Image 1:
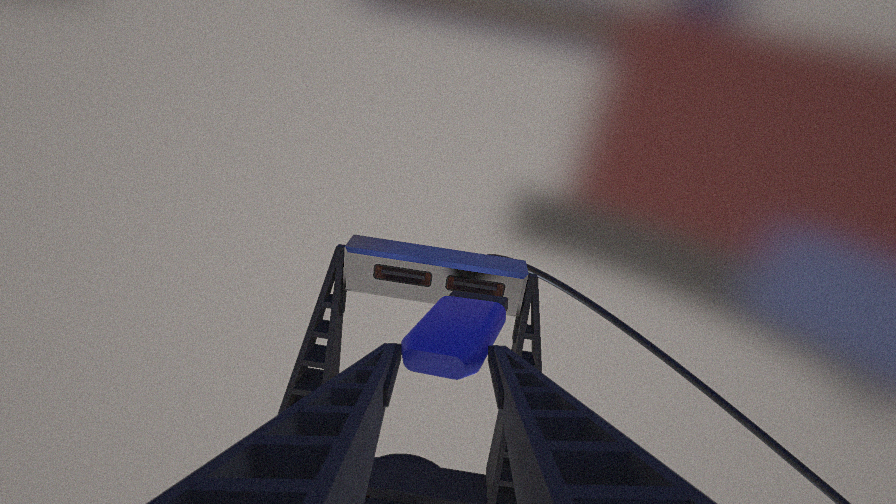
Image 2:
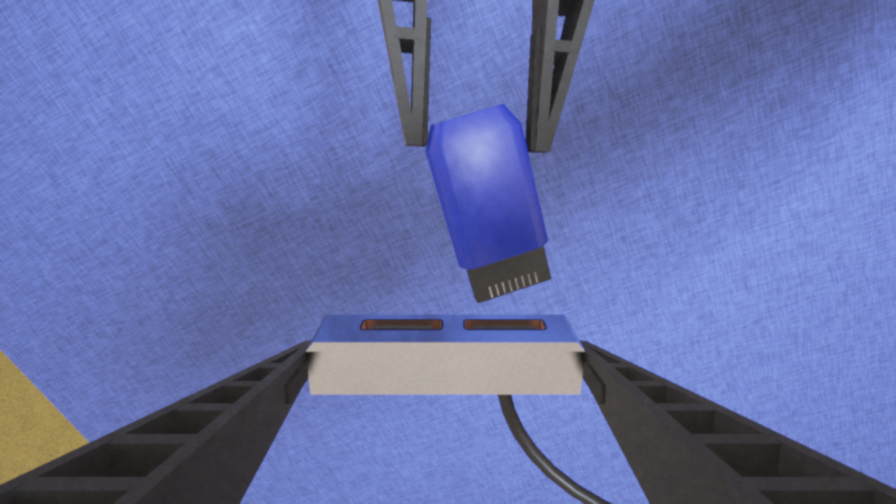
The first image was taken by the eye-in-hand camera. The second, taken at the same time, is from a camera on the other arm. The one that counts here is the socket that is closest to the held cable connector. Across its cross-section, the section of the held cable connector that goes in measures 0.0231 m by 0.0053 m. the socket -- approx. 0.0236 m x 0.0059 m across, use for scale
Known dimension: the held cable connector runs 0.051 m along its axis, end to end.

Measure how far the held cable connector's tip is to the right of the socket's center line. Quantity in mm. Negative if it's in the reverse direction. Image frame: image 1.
+2.1
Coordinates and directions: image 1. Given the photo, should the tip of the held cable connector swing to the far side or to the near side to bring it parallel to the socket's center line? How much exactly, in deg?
5° to the near side
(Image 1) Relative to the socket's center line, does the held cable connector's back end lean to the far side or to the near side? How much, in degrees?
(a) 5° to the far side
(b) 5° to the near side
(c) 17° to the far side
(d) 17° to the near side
b
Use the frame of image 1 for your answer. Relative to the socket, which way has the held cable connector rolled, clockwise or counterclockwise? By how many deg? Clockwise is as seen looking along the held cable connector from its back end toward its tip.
9° counterclockwise
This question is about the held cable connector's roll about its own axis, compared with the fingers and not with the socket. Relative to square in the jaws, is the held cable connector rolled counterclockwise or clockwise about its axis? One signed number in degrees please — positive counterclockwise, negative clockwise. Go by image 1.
+2
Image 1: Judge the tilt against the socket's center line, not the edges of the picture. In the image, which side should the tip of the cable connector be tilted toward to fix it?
Left
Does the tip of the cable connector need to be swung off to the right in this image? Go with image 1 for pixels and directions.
No.
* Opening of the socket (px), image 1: [475, 286]
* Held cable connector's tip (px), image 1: [479, 299]
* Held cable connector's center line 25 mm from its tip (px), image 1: [460, 326]
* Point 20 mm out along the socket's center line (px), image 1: [474, 310]
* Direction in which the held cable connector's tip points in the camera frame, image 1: [0.34, -0.28, 0.90]
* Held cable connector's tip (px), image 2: [512, 288]
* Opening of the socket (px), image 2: [504, 324]
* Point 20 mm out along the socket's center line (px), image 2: [507, 262]
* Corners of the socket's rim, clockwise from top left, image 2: [465, 320], [541, 320], [545, 329], [465, 329]
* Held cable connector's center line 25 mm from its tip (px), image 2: [491, 208]
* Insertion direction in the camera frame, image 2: [0.00, 0.94, 0.33]
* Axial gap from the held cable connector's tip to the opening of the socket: 11.6 mm
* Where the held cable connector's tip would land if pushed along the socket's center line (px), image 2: [511, 323]
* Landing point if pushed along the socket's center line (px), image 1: [480, 286]
